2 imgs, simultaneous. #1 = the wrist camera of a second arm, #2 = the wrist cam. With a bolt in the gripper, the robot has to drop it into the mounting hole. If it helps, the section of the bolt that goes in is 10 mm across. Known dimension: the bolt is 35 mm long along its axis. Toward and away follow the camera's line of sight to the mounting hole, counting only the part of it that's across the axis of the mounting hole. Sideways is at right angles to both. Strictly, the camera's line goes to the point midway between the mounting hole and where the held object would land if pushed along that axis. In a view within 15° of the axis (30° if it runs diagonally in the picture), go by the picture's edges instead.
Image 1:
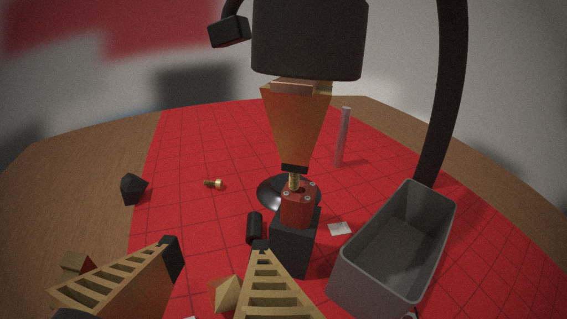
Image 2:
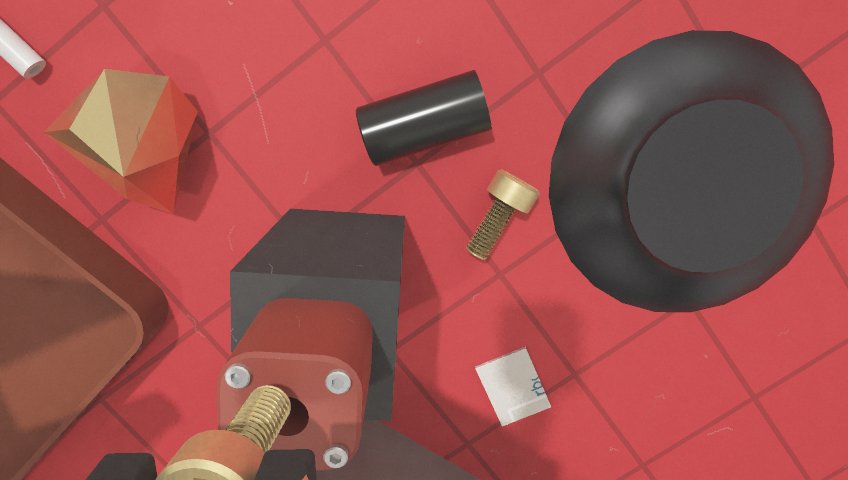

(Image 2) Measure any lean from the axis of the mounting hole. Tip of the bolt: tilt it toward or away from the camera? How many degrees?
Away, 2°

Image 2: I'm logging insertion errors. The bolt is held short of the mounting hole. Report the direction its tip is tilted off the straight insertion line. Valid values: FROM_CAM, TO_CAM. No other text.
TO_CAM

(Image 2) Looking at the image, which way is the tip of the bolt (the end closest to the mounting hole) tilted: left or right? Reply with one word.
right

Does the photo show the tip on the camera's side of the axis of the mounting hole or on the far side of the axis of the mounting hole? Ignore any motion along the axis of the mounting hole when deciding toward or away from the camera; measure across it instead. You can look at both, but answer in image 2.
Camera's side

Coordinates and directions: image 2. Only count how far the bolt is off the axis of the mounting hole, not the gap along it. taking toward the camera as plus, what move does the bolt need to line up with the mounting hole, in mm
-4.2 mm

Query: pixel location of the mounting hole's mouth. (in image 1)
(299, 189)

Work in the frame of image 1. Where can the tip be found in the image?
(293, 187)

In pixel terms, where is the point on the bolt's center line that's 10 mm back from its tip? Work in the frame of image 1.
(294, 178)

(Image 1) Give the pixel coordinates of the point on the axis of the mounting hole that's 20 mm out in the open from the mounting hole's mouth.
(301, 171)

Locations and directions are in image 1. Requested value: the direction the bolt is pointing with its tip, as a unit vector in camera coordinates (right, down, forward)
[-0.03, 0.80, 0.60]

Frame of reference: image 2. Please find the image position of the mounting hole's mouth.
(286, 416)

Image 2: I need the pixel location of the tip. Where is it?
(270, 403)

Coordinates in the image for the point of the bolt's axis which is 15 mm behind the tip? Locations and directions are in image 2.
(245, 443)

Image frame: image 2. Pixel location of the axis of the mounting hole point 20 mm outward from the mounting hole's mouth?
(265, 471)

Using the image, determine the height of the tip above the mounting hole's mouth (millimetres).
3.9

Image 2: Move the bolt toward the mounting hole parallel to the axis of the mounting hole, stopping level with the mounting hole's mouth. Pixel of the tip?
(274, 394)

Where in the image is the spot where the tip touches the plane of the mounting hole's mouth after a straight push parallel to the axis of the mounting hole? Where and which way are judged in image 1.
(293, 190)
